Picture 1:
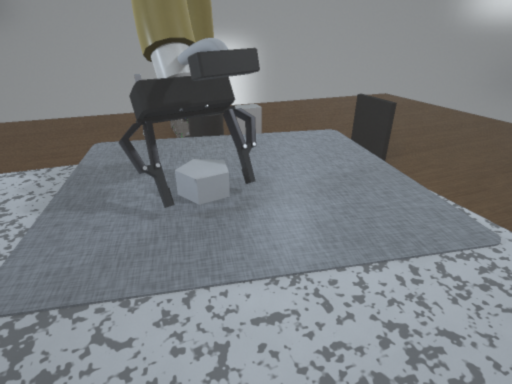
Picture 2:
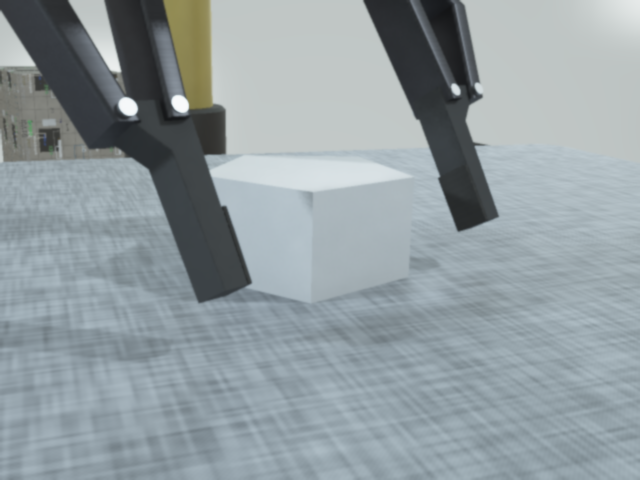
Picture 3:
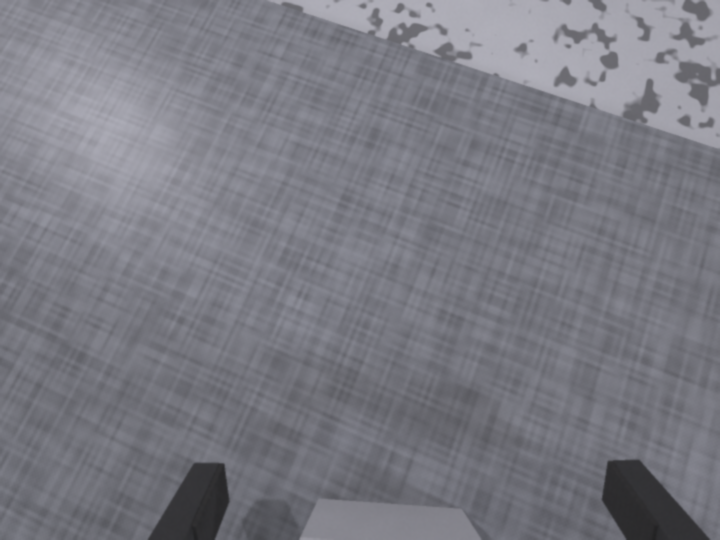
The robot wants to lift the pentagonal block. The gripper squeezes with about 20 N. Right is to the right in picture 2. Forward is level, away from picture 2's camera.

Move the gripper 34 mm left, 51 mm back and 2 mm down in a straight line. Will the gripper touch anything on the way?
Yes.
